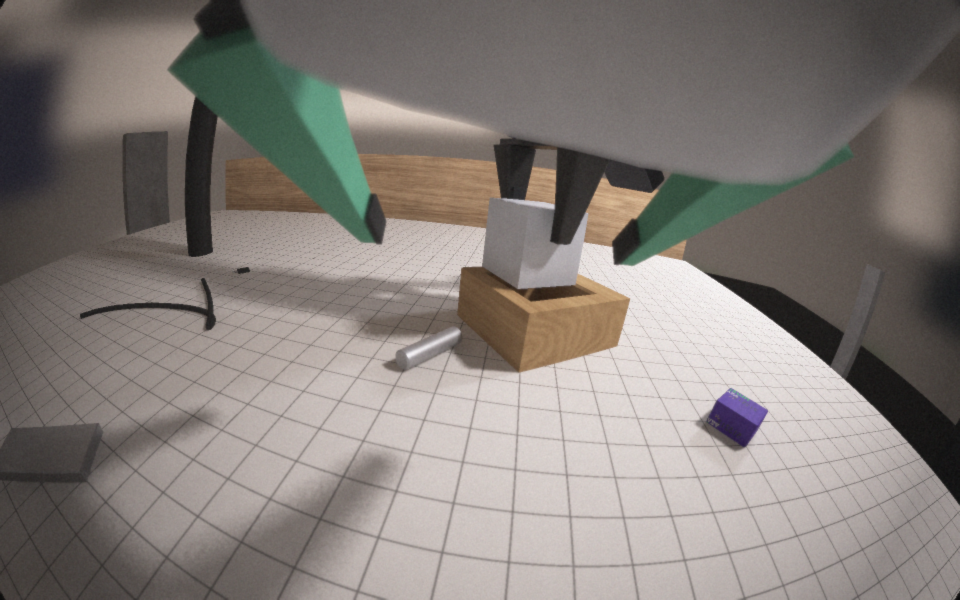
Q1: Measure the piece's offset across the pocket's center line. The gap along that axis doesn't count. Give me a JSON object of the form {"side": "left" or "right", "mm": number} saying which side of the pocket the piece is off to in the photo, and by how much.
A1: {"side": "left", "mm": 10.1}
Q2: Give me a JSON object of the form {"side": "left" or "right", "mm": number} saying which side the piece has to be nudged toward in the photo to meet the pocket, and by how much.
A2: {"side": "right", "mm": 10.1}
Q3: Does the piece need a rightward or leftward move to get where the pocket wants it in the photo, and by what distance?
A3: Rightward, 10.1 mm
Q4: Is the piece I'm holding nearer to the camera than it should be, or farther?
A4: It's farther than it should be.
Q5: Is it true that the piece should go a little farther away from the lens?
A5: No
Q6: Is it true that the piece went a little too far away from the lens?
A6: Yes
